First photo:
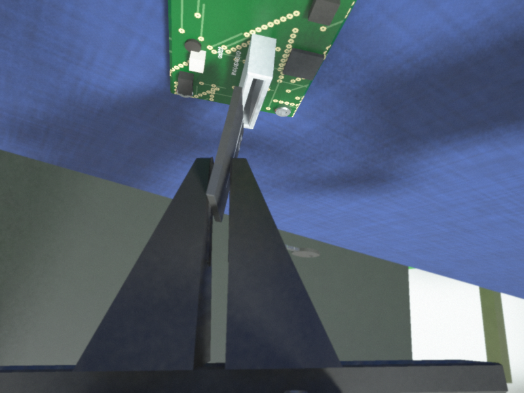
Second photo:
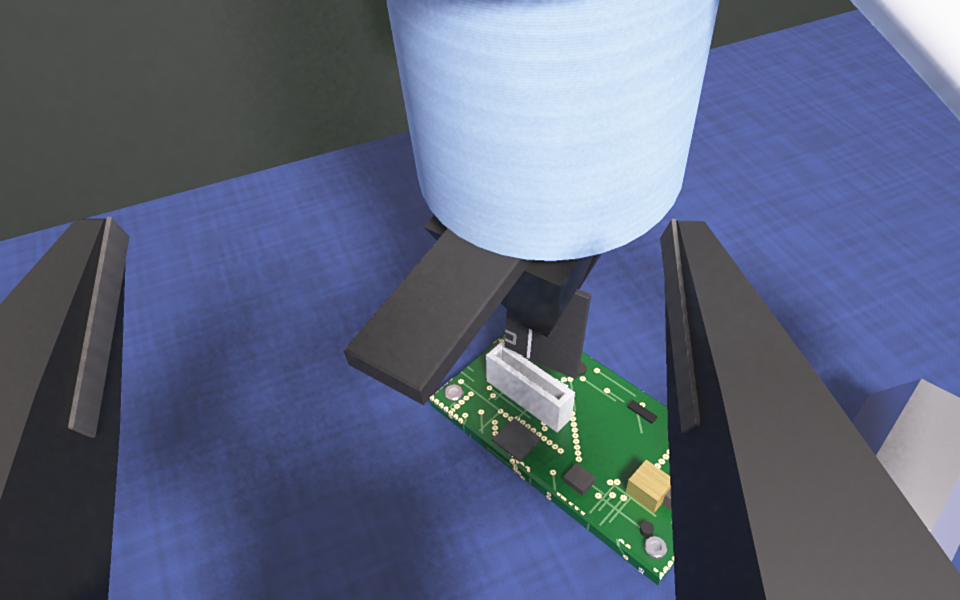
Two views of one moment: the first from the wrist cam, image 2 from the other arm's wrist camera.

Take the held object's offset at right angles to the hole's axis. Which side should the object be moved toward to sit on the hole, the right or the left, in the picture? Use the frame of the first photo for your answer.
right

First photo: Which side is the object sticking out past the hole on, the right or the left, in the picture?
left

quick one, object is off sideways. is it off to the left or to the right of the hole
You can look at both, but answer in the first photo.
to the left

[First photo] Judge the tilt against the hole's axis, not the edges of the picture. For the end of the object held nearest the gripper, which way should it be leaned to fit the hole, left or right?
right

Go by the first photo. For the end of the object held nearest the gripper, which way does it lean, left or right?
left

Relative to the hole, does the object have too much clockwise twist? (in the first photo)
No.

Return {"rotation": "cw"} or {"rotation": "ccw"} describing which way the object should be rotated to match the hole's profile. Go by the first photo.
{"rotation": "cw"}

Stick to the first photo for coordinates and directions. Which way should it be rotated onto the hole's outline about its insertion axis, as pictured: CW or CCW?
CW

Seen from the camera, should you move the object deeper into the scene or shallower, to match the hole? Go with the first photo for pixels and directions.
Deeper
